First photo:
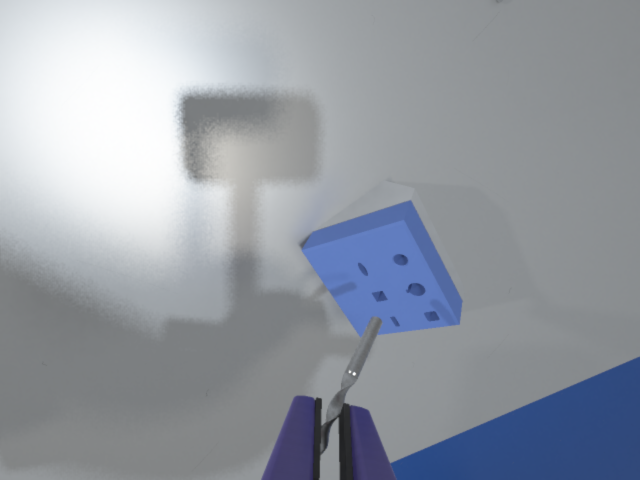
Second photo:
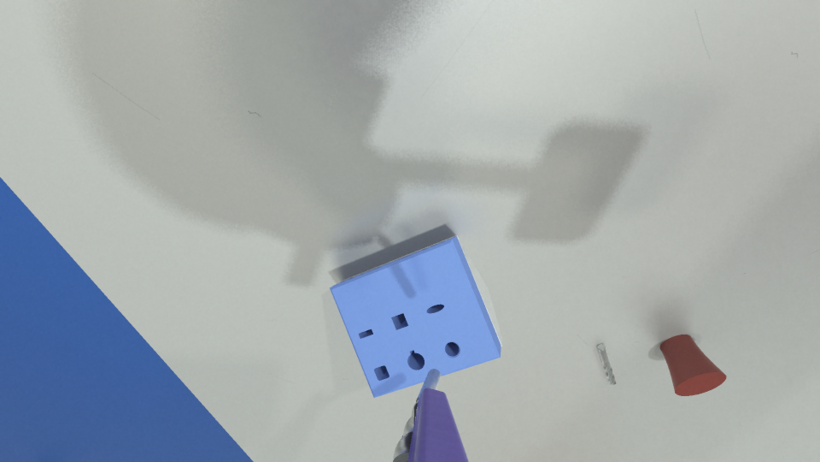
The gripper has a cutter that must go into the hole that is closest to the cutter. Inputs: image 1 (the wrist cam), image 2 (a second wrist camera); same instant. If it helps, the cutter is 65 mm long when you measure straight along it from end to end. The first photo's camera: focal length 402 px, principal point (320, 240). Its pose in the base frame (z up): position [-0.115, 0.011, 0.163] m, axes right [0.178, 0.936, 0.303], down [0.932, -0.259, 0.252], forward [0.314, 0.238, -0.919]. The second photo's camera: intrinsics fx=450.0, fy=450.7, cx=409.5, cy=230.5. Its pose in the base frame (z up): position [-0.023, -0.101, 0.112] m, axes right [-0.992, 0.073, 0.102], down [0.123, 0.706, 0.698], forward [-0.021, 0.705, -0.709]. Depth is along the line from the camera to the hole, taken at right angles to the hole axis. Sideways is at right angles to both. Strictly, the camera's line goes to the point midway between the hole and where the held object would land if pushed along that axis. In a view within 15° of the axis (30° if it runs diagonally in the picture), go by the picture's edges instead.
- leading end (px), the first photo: (376, 320)
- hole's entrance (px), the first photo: (400, 260)
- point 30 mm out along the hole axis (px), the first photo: (386, 305)
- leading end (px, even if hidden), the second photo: (434, 375)
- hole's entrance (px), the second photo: (451, 349)
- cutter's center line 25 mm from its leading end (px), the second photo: (425, 398)
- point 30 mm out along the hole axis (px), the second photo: (442, 374)
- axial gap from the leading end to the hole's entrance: 37.3 mm
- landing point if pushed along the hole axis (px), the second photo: (447, 344)
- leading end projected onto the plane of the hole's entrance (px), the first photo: (395, 263)
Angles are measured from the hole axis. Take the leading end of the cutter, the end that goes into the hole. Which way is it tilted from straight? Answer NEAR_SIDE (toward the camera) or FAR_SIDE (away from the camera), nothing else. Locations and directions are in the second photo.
FAR_SIDE
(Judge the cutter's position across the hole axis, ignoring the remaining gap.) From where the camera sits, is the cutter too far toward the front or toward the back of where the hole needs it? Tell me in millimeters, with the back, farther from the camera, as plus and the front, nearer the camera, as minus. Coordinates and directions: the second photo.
-1.7 mm
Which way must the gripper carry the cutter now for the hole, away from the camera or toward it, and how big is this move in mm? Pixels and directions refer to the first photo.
Toward the camera, 2.6 mm.
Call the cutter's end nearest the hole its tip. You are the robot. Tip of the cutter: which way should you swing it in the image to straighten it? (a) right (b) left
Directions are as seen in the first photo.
b
